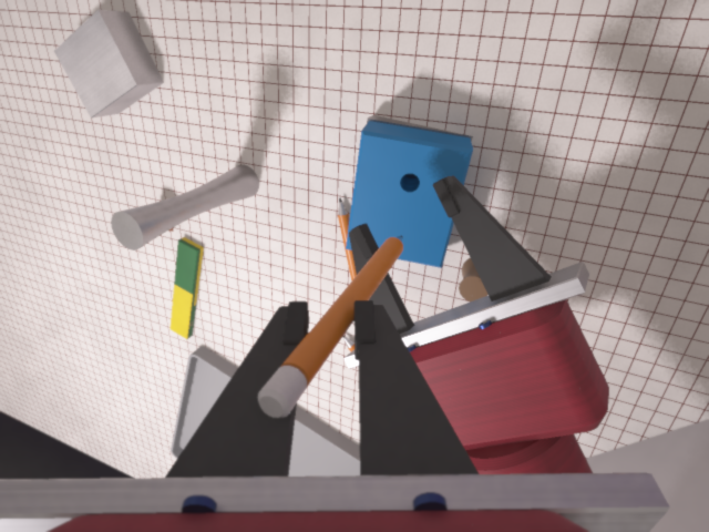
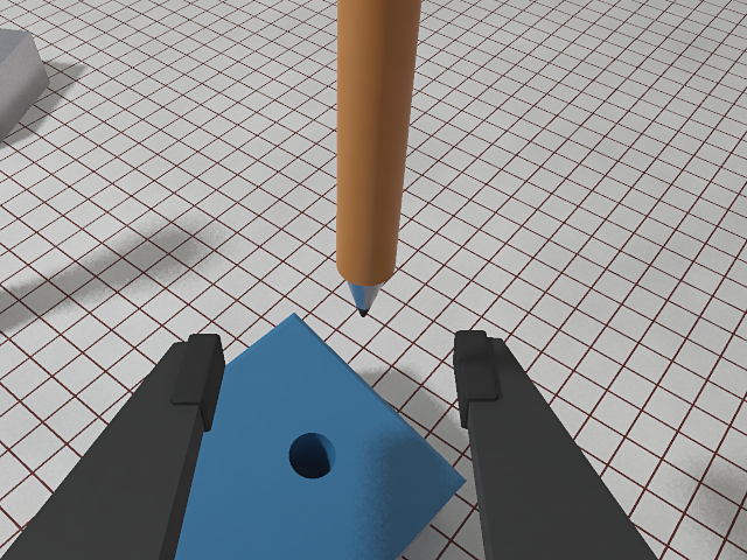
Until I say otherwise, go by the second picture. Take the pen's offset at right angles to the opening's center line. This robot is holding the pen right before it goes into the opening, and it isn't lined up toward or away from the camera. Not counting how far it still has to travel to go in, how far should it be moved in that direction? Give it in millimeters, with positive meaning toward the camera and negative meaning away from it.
-1.2 mm

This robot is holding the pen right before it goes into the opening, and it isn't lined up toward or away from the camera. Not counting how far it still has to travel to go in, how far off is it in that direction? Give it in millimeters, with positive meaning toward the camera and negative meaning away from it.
+1.2 mm

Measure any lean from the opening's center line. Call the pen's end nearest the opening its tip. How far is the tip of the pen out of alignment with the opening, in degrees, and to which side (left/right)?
9.7 degrees, right

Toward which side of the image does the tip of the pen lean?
Right

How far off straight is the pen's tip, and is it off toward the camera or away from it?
5.9°, toward the camera
